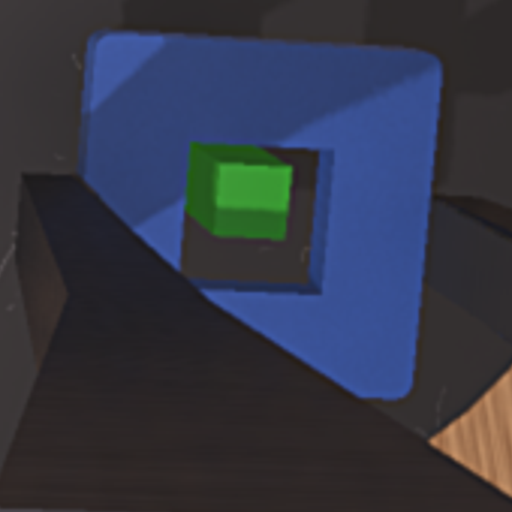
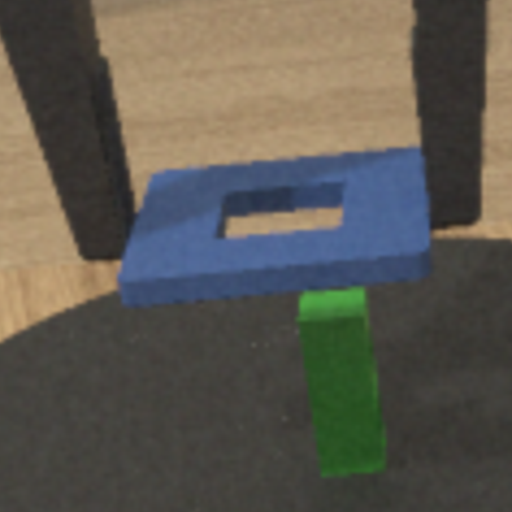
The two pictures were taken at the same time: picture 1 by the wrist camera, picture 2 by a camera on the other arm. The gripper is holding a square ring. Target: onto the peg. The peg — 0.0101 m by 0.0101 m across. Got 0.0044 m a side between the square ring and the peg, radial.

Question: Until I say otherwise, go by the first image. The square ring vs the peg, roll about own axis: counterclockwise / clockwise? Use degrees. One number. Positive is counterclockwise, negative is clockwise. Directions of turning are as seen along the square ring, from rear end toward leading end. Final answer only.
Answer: 0.4
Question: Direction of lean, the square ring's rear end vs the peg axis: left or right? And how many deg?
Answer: 0.0°
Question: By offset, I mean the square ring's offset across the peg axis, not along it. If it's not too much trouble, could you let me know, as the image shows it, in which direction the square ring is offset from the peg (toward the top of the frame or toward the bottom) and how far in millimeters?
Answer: Toward the top of the frame, 2 mm
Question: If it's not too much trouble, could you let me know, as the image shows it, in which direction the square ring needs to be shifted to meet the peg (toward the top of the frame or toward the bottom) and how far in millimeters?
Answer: Toward the bottom of the frame, 2 mm
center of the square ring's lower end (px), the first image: [243, 209]
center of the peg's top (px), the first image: [252, 201]
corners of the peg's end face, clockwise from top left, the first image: [220, 163], [291, 167], [284, 239], [213, 235]
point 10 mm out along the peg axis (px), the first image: [281, 222]
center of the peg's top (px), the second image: [331, 304]
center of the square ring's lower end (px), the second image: [285, 234]
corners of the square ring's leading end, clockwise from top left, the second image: [156, 195], [429, 169], [432, 279], [120, 309]
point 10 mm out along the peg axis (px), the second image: [323, 244]
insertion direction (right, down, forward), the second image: [0.09, 0.88, 0.48]
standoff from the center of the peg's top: 11 mm
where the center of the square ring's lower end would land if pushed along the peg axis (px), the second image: [295, 302]
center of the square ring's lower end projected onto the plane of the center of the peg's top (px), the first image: [213, 186]
